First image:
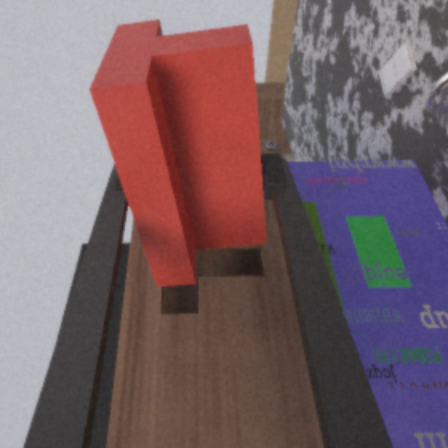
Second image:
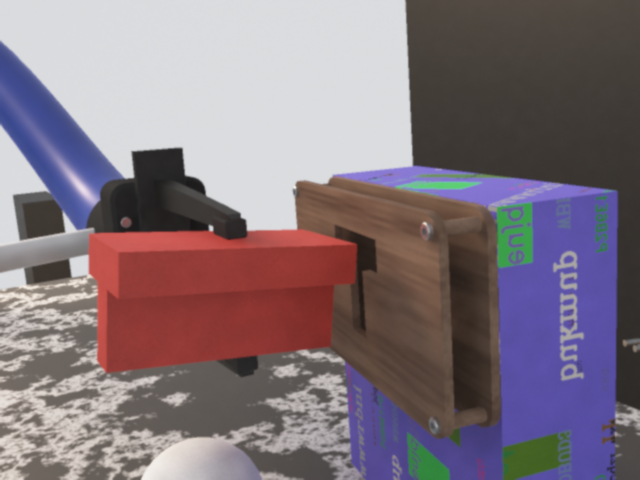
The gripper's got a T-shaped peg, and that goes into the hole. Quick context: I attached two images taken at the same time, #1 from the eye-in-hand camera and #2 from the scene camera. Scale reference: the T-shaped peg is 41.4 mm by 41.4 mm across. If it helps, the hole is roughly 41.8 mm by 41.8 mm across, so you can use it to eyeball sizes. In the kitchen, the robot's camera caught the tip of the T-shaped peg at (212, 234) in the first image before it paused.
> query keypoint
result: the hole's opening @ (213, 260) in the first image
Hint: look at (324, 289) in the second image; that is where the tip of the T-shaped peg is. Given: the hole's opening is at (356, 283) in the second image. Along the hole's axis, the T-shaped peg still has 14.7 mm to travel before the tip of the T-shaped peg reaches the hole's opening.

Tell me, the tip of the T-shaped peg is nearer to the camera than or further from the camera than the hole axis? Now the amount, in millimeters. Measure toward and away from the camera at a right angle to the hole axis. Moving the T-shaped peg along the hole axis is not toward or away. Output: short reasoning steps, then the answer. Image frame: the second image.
The second image: tip at (324, 289), hole at (356, 283)
The first image: tip at (212, 234), hole at (213, 260)
Let g be the gap along the axis, d the offset away from the second image's camera, and s the offset downward in the second image
s ≈ 0.5 mm
In the second image it looks 12.4 mm out along the axis: 0.93 g + 0.36 d = 12.4
In the first image it looks 9.6 mm out along the axis: 0.43 g - 0.85 d + 0.32 s = 9.6
Solving: g = 14.7 mm, d = -3.6 mm
=> 3.6 mm nearer

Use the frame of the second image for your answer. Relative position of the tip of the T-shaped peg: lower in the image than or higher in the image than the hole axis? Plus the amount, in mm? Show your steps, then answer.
Tip at (324, 289), hole at (356, 283)
Gap along the axis ≈ 14.7 mm
Pushed straight in, it lands at (360, 284)
Its miss has a component of 1.3 px toward the bottom of the picture
Scale that way ≈ 2.55 px/mm
Offset = 1.3 / 2.55 = 0.5 mm
=> 0.5 mm lower

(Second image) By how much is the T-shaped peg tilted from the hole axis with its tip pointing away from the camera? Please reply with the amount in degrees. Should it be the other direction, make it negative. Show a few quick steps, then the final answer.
If it were straight, the T-shaped peg would be seen about 72° from end-on
It's seen about 60° from end-on
Its tail end leans 72 - 60 = 12° nearer to the camera, so its tip points further from the camera
=> +12
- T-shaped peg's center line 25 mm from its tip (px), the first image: (203, 190)
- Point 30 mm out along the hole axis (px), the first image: (214, 223)
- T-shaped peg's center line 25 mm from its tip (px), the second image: (265, 293)
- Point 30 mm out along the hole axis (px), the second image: (284, 295)
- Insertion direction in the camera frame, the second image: [0.94, -0.13, 0.32]
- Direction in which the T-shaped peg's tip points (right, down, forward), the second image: [0.87, -0.02, 0.50]
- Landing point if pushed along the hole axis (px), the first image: (211, 252)

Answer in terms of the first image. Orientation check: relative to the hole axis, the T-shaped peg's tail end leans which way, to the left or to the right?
Left

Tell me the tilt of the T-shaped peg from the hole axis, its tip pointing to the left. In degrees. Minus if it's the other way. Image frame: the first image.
-8

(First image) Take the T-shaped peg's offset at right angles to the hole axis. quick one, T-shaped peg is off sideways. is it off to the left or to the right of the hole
to the left

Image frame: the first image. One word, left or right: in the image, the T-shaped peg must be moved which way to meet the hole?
right
